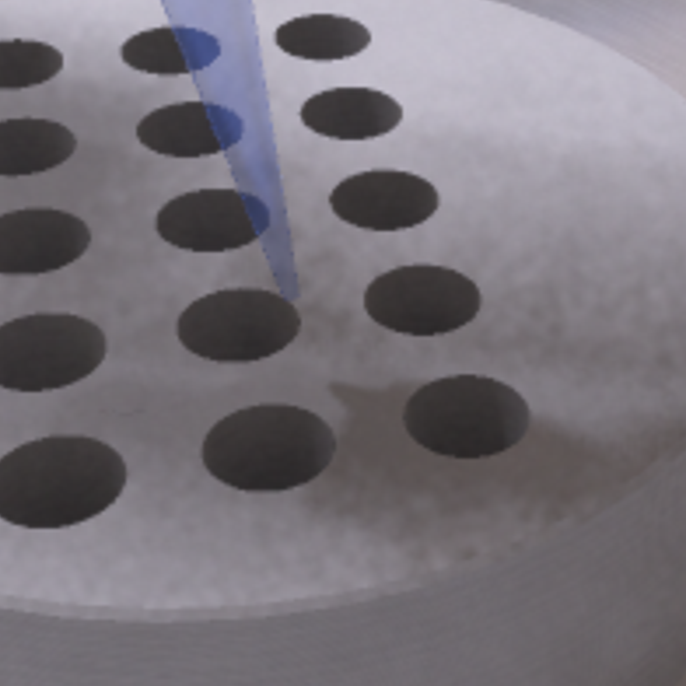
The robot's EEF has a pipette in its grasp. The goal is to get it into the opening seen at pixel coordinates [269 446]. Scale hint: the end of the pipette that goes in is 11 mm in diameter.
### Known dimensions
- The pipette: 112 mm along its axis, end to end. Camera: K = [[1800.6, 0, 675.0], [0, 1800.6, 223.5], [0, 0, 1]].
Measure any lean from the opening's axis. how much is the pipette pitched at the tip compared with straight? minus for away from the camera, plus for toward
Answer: +4°
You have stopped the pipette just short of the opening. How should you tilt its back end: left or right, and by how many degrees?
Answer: Right, 11°
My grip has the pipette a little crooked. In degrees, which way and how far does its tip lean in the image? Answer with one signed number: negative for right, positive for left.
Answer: -11°
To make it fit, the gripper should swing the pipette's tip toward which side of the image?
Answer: Left
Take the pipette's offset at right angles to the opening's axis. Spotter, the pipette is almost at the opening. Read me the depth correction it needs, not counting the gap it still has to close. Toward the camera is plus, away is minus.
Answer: +13.8 mm
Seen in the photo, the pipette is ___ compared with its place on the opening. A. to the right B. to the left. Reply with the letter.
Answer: A
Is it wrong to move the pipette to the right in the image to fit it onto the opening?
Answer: Yes
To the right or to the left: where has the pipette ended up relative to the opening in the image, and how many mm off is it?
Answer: To the right, 3.5 mm
